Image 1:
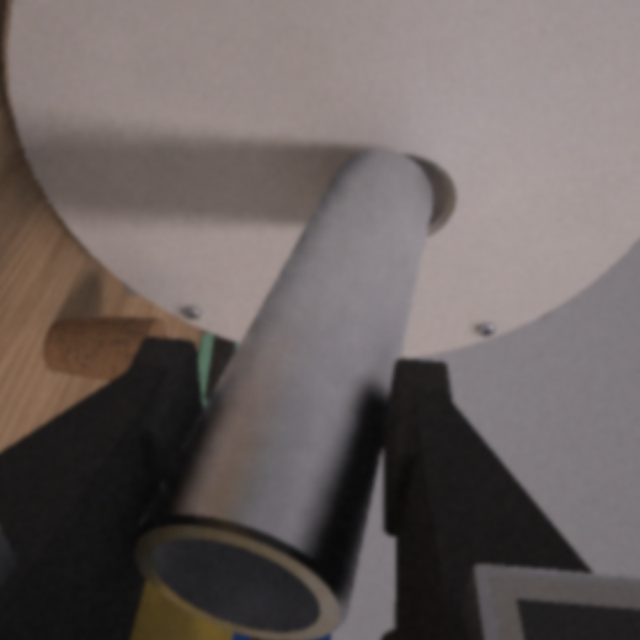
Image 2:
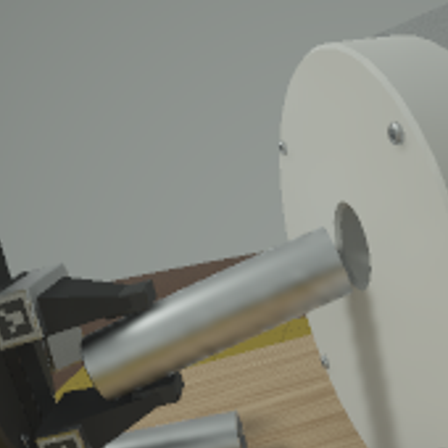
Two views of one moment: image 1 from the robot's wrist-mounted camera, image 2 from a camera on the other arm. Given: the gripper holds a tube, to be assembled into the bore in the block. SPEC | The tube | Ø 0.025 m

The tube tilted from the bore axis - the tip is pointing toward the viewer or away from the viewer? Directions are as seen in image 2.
Toward
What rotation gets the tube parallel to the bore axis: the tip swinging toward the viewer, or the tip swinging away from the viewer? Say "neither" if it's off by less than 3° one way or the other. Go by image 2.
Away
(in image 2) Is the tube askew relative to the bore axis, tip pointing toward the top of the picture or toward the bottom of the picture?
Up
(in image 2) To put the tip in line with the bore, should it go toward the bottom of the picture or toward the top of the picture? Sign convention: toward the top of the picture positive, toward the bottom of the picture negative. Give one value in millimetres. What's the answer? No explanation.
3.2
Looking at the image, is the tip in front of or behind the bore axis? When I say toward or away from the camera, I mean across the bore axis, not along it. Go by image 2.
Behind
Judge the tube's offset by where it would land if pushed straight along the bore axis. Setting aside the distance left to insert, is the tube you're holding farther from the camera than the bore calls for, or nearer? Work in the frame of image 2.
Farther
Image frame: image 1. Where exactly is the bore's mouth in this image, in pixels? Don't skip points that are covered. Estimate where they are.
(395, 203)
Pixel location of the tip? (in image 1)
(380, 198)
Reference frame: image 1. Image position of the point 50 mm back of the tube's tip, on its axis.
(330, 333)
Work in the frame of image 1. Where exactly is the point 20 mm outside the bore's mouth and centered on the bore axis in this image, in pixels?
(398, 260)
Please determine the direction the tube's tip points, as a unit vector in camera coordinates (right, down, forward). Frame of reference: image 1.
[0.22, -0.57, 0.79]
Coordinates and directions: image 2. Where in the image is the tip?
(337, 259)
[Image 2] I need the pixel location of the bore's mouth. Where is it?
(351, 246)
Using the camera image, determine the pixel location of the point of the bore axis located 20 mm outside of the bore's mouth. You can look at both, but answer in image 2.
(295, 260)
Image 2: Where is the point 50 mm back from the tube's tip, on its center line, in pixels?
(204, 319)
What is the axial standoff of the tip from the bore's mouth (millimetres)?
4.0 mm
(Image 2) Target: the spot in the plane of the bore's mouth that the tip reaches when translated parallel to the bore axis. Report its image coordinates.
(348, 256)
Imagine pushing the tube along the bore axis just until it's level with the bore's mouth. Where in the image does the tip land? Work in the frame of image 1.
(380, 187)
